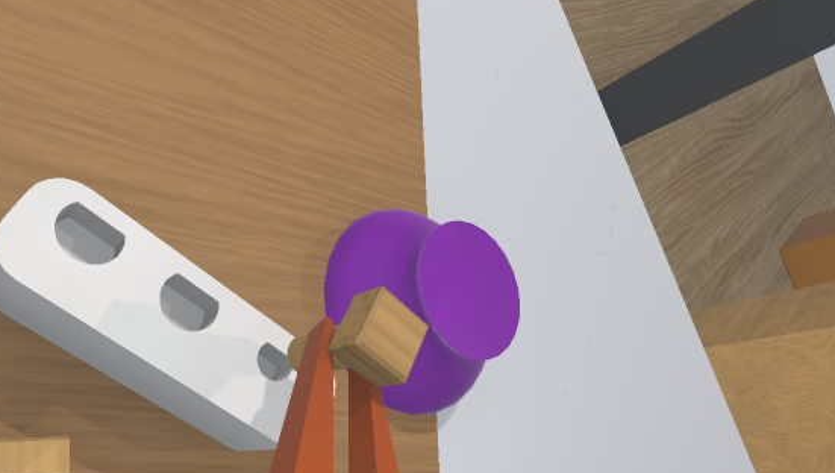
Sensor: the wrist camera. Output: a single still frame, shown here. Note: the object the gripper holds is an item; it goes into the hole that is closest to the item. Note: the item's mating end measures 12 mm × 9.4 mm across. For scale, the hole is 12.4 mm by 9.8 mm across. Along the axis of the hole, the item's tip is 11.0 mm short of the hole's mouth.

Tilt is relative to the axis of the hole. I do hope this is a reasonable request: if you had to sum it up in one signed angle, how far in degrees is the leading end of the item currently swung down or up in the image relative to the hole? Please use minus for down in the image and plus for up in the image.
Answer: +2°

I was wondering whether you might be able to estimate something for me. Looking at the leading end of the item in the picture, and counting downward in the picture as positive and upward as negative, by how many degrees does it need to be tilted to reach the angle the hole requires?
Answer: +2°

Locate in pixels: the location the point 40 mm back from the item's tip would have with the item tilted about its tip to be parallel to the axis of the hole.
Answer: (391, 327)

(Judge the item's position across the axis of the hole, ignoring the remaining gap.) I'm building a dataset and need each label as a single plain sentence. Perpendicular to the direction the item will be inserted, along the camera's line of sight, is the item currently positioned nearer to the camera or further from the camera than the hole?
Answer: It is positioned further from the camera.

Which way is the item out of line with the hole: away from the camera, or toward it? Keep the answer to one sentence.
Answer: It is out of line away from the camera.

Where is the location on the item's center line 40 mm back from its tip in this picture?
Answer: (392, 334)

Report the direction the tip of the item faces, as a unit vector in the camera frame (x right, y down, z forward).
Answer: [-0.57, 0.13, 0.81]

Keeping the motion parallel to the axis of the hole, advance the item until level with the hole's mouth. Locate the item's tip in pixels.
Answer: (286, 360)

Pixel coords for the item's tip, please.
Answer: (305, 355)
